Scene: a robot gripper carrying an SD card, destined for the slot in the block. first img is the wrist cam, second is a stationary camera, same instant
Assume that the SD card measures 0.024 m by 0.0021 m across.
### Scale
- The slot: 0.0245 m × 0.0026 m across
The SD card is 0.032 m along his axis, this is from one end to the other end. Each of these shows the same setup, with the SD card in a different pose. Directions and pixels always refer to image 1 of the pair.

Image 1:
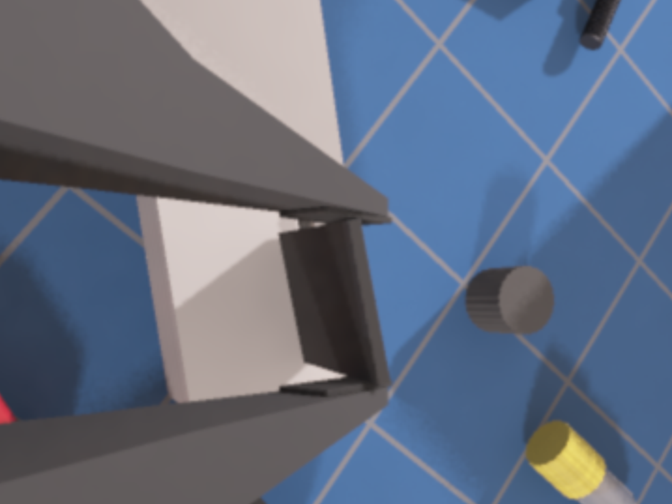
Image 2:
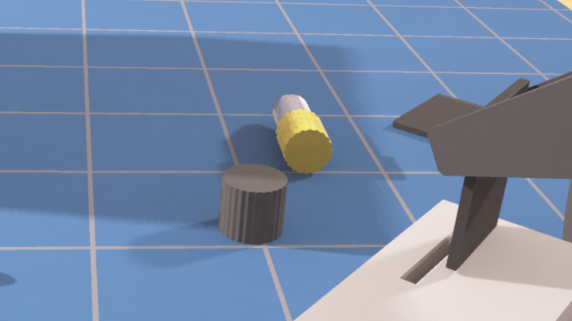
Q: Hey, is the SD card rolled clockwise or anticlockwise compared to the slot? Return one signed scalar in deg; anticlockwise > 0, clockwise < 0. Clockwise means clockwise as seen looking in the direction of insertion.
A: +3

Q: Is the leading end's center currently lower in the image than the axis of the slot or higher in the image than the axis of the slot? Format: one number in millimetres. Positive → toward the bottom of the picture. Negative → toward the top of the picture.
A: +7.3

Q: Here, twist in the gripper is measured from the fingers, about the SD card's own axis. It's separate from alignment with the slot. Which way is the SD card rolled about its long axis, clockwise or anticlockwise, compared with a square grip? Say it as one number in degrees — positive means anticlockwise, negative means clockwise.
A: +12
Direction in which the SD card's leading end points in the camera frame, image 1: [-0.41, -0.03, 0.91]

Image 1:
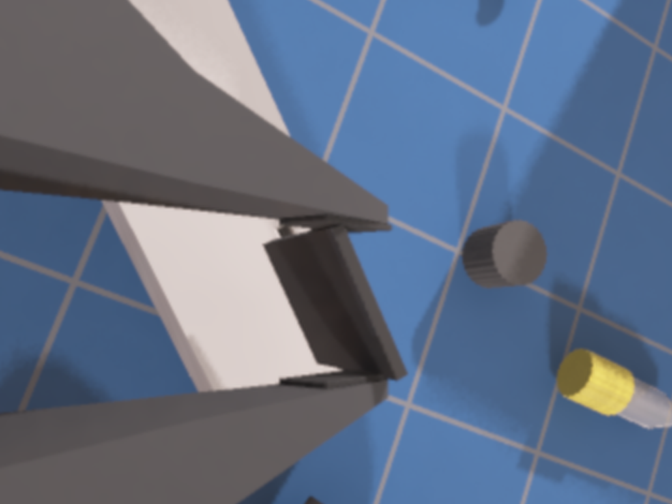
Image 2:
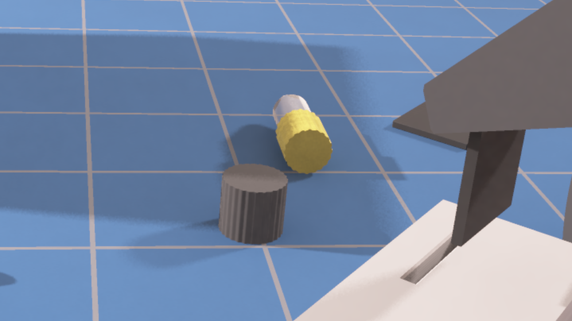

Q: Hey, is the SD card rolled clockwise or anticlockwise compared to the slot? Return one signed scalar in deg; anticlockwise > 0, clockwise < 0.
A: 0

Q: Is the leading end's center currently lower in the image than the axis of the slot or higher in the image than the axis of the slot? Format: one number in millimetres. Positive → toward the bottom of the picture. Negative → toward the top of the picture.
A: +3.1

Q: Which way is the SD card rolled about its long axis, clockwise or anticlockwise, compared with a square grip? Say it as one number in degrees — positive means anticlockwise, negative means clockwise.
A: +26
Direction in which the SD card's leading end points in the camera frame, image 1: [-0.42, 0.00, 0.91]

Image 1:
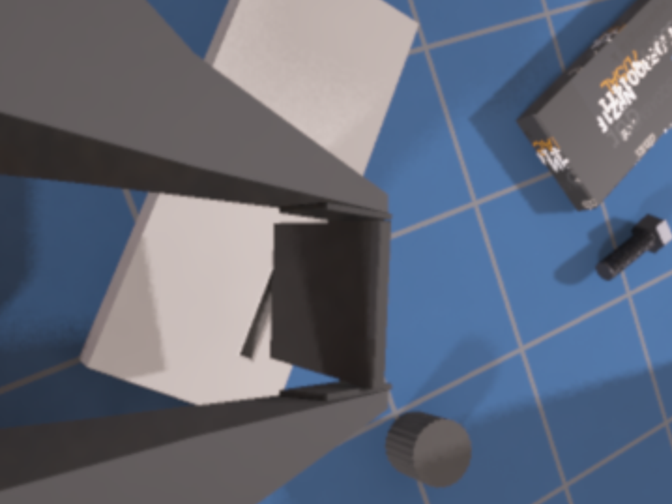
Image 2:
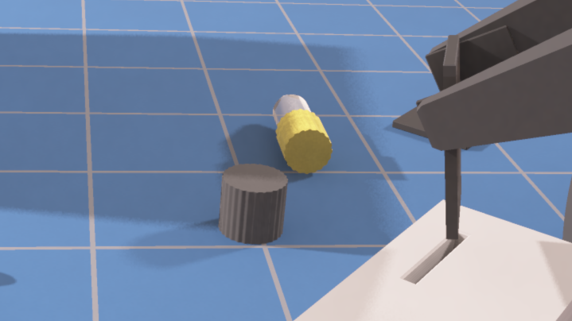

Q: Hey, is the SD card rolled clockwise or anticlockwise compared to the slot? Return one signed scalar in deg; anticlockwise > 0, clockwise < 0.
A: +22

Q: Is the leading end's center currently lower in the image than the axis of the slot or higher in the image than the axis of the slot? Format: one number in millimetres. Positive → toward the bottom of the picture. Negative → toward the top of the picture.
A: -1.1

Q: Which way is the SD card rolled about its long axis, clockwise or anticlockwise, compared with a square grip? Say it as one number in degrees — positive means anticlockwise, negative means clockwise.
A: 0
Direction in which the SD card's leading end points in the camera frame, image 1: [-0.56, -0.08, 0.82]

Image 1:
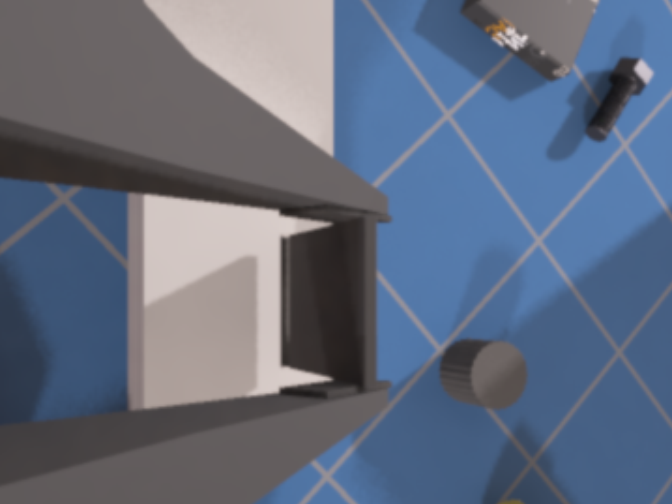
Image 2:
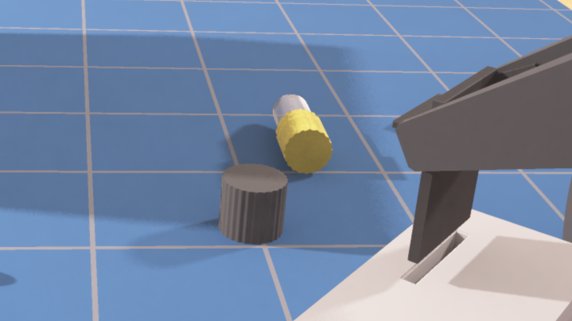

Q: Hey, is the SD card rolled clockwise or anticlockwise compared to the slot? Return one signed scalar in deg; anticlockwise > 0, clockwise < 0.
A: 0

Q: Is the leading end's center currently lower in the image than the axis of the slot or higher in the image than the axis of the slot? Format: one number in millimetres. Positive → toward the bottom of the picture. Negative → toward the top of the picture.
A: 0.0

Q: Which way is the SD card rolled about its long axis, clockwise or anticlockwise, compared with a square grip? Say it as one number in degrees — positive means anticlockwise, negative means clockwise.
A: 0
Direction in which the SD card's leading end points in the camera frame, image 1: [-0.42, 0.00, 0.91]

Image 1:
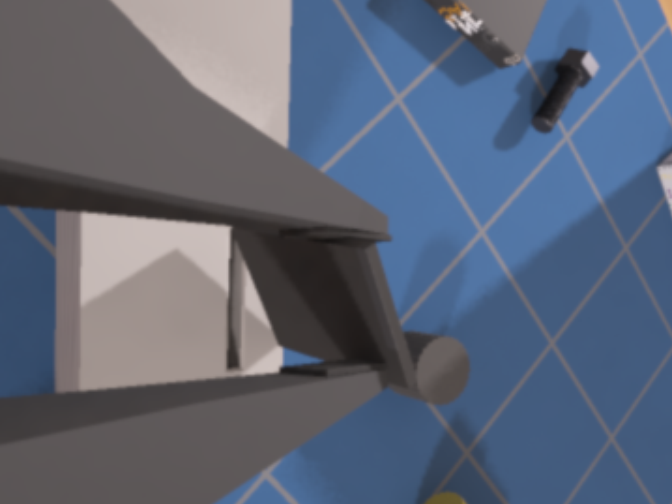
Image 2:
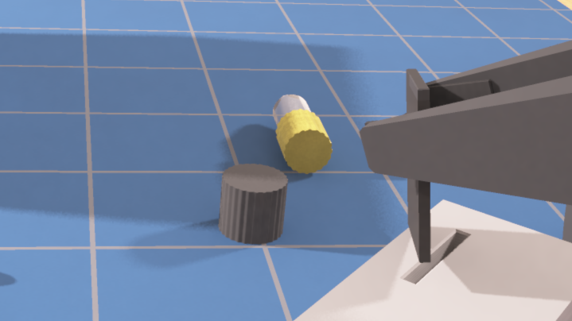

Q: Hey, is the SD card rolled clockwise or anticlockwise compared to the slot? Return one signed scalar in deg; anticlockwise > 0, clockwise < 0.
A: +30

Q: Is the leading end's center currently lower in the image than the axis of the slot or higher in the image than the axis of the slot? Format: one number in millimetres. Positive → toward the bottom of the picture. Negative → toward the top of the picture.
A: -2.6

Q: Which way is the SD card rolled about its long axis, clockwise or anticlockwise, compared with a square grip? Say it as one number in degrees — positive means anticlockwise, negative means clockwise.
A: +32
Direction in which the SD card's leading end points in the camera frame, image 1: [-0.70, -0.16, 0.70]
